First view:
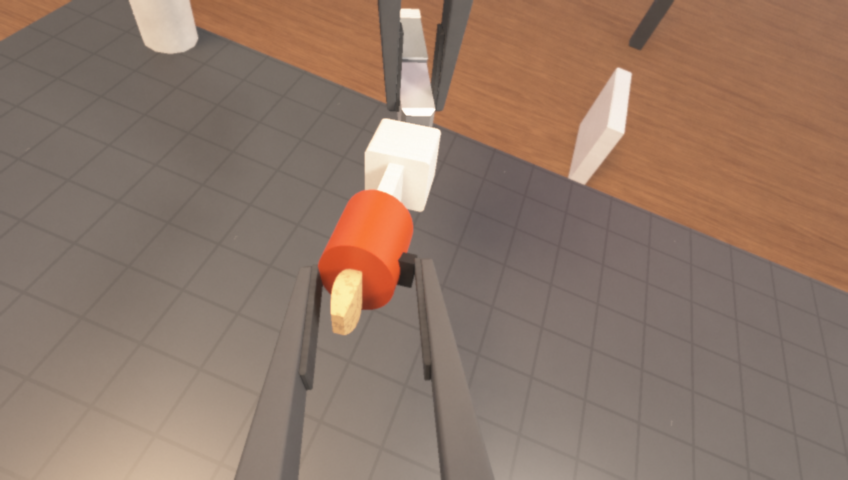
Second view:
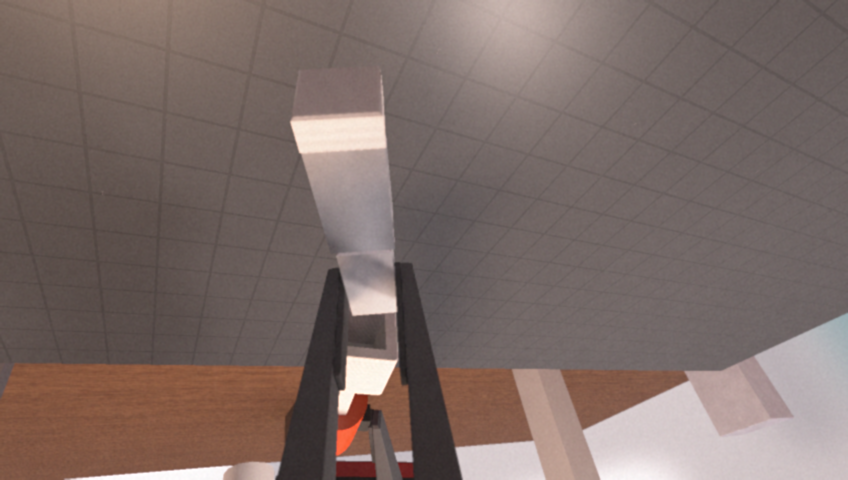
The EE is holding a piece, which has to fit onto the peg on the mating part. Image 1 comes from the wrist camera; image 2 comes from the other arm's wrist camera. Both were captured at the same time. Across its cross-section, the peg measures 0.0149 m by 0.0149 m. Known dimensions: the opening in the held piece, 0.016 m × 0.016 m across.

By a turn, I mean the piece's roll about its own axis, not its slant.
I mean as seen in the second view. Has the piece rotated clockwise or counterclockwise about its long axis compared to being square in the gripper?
Counterclockwise

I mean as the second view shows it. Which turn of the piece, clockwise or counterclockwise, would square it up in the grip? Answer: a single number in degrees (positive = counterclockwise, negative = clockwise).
-6.1

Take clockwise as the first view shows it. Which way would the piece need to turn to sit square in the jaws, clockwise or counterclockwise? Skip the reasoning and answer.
Counterclockwise
